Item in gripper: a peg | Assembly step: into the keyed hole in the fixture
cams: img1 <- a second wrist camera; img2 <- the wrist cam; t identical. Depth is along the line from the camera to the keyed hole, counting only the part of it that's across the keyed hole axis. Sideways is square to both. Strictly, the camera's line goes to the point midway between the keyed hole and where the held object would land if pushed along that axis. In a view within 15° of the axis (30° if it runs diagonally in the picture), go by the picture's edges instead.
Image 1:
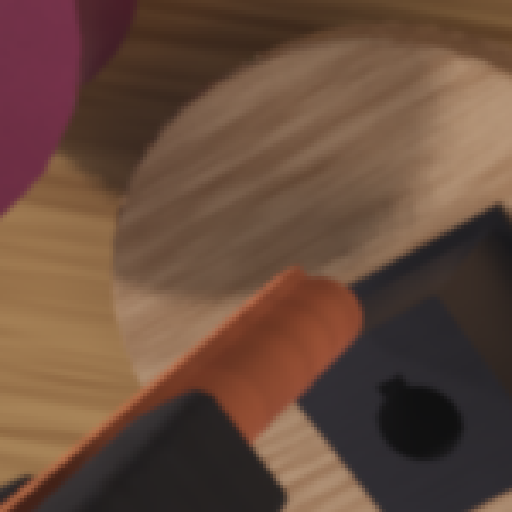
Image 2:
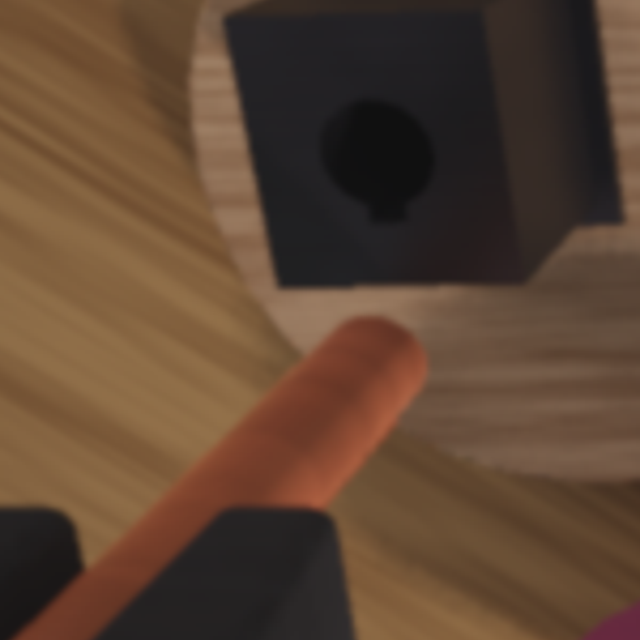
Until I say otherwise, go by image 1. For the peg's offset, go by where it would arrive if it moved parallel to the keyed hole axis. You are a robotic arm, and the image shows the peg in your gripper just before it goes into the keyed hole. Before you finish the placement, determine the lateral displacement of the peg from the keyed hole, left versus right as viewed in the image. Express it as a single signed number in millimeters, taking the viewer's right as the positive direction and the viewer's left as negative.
-14 mm

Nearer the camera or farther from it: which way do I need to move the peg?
Farther from it.

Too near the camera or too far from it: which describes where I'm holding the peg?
Too near the camera.
